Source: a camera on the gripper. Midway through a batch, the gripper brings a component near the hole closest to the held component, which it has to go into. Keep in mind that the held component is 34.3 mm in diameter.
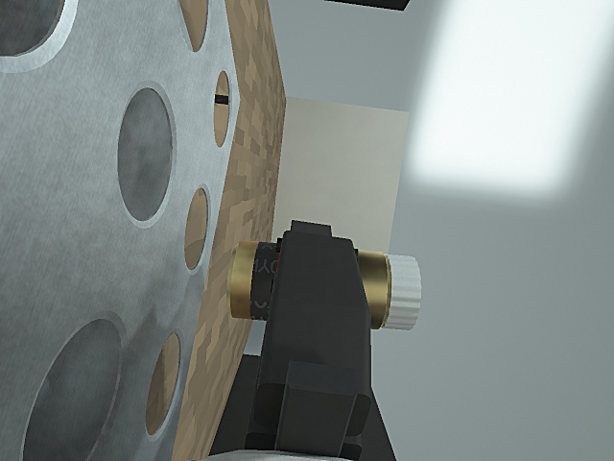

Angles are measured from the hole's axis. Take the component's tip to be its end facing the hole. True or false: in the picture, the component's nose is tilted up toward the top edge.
False
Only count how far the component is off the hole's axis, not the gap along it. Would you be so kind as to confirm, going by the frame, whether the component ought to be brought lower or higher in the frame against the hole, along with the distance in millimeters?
Higher, 19.8 mm
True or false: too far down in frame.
True
